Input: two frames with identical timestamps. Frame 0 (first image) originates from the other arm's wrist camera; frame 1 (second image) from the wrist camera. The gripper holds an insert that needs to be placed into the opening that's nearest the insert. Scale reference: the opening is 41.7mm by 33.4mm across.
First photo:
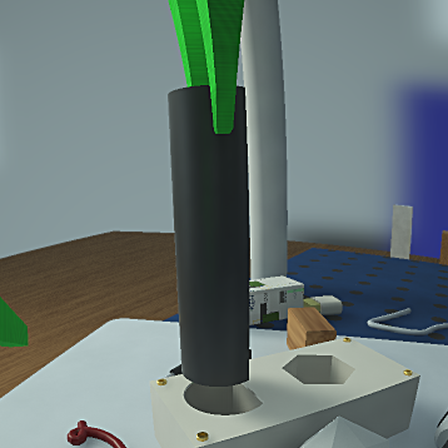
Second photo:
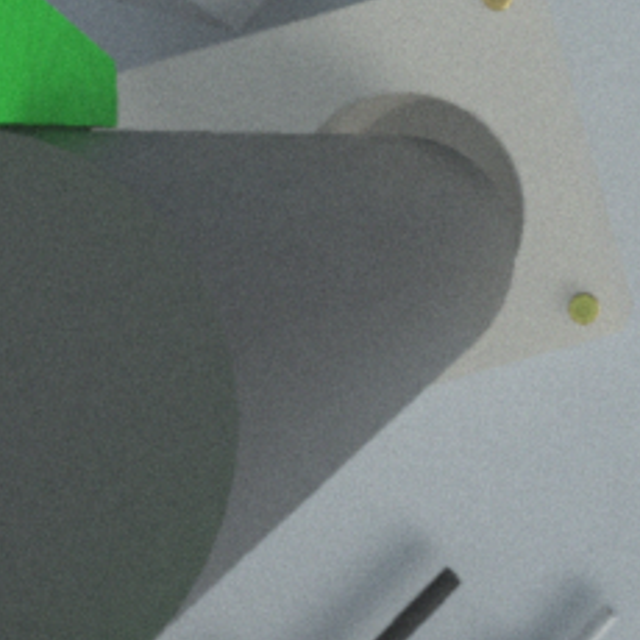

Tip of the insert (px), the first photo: (219,368)
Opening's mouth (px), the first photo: (225,392)
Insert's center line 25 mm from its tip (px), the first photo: (218,322)
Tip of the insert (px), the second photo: (397,253)
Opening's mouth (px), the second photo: (400,213)
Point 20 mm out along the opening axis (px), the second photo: (373,219)
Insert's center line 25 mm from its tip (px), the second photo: (359,267)
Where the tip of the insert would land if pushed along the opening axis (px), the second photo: (411,248)
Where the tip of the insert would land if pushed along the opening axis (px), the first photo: (219,387)
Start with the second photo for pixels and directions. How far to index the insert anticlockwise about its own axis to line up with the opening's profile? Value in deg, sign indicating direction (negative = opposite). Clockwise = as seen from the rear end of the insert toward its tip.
12.6
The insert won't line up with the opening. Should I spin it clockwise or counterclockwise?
Spin it 12.6° counterclockwise.
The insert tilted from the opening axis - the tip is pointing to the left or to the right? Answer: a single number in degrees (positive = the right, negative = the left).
0.0
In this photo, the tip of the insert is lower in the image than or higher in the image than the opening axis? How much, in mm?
6.0 mm lower
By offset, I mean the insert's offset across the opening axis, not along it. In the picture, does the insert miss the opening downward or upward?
It misses downward in the picture.
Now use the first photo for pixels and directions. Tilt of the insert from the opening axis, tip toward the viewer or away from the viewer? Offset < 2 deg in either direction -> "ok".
ok
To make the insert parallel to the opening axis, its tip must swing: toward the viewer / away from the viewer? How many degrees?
0.0 deg
